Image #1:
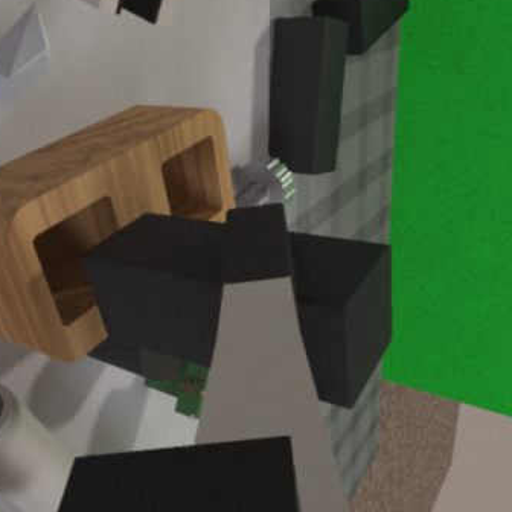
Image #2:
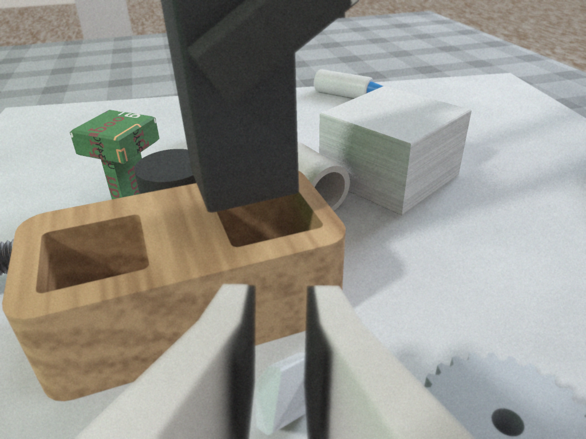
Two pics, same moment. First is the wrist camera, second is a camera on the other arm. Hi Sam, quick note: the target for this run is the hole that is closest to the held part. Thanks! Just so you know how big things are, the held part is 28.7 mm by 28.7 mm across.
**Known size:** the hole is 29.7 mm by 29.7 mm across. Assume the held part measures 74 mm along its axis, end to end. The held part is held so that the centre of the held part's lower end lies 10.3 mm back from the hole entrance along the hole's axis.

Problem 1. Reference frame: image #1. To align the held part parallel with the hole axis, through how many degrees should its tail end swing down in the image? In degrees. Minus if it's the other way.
2
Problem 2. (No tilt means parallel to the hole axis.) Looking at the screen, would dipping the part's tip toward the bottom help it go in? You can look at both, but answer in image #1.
No
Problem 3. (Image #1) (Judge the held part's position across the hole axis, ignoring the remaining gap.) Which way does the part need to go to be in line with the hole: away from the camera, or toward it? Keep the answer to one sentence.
It needs to go toward the camera.
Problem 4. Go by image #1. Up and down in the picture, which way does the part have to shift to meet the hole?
Up
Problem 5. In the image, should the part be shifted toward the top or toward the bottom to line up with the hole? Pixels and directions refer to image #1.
Toward the top
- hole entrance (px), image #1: (86, 260)
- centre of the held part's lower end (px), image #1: (129, 275)
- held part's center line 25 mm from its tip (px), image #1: (197, 289)
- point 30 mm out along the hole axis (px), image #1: (166, 280)
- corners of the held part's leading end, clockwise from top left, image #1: (80, 255), (148, 210), (168, 291), (109, 341)
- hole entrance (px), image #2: (265, 212)
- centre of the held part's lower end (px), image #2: (242, 179)
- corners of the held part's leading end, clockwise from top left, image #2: (190, 167), (271, 151), (300, 192), (208, 213)
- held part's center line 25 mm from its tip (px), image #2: (235, 106)
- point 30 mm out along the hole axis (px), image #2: (260, 126)
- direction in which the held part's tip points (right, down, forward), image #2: [0.03, 0.80, 0.59]
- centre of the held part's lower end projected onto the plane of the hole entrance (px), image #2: (245, 206)
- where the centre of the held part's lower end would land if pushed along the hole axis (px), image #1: (104, 268)
